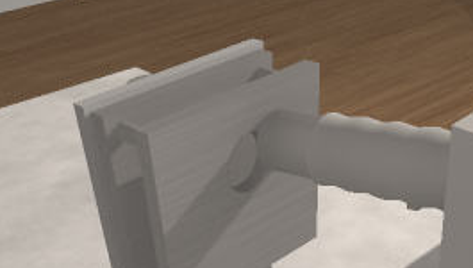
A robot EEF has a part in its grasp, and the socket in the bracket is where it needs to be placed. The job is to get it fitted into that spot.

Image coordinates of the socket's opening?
[249, 162]
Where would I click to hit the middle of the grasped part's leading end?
[274, 139]
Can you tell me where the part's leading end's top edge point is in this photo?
[281, 111]
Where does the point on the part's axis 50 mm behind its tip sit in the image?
[426, 167]
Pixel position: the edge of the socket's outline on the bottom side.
[239, 191]
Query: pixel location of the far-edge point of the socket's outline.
[267, 168]
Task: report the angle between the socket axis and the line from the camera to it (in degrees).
48.4°
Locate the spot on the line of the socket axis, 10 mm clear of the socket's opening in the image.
[274, 172]
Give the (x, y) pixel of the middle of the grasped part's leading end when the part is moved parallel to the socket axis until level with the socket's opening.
[272, 139]
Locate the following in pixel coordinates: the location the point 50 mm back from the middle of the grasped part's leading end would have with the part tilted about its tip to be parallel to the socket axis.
[418, 188]
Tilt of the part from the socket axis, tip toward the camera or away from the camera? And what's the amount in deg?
Toward, 0.4°
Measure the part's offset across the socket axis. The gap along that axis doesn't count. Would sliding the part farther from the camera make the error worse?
Yes
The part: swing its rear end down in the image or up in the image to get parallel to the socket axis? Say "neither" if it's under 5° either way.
Down
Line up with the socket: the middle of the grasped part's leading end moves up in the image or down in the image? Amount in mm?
Down, 8.4 mm
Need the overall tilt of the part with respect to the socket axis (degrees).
6.1°
